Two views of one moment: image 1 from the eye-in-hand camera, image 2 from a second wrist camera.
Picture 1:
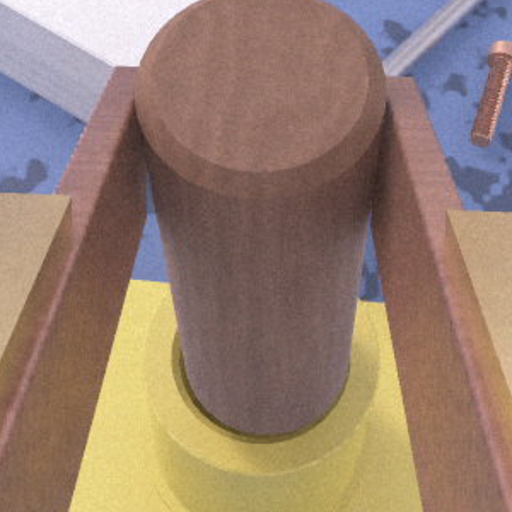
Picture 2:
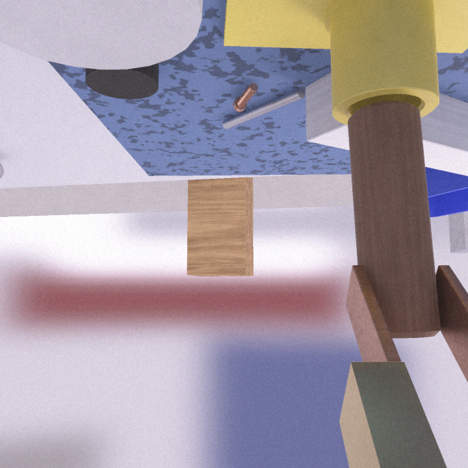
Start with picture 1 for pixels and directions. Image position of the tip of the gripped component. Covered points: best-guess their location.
(266, 357)
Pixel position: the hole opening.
(261, 355)
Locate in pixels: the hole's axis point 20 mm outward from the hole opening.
(263, 305)
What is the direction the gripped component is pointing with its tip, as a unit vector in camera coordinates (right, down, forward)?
[0.02, 0.53, 0.85]
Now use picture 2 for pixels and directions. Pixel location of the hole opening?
(384, 110)
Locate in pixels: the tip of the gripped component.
(382, 113)
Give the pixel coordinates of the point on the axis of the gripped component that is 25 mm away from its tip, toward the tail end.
(387, 176)
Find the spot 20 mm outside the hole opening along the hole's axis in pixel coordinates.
(386, 160)
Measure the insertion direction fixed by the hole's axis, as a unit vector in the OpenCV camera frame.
[0.00, -0.99, 0.12]
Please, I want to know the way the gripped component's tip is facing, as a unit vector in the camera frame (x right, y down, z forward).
[-0.03, -0.99, 0.15]
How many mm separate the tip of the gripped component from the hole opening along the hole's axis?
1.7 mm
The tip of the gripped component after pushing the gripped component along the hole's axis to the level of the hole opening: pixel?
(382, 109)
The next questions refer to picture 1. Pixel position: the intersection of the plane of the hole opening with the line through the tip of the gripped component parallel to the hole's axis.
(266, 361)
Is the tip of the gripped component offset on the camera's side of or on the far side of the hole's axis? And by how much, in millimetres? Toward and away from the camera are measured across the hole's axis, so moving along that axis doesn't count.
1.0 mm to the camera's side
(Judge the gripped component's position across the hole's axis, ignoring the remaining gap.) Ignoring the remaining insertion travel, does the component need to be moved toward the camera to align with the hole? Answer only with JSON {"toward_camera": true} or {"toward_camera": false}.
{"toward_camera": false}
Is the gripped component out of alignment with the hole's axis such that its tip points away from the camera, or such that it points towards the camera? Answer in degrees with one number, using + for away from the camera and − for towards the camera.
+1.6
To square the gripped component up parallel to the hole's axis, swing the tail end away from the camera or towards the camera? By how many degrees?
1.6 degrees away
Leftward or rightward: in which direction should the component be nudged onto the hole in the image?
Leftward
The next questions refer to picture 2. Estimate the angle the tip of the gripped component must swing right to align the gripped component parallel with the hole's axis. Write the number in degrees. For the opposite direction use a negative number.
+2.2
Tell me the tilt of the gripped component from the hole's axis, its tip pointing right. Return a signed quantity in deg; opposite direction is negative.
-2.2
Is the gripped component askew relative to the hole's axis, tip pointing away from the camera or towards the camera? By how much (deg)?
0.9 degrees away
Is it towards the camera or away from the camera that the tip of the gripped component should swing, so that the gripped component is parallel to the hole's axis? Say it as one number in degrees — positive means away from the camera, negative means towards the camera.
-0.9
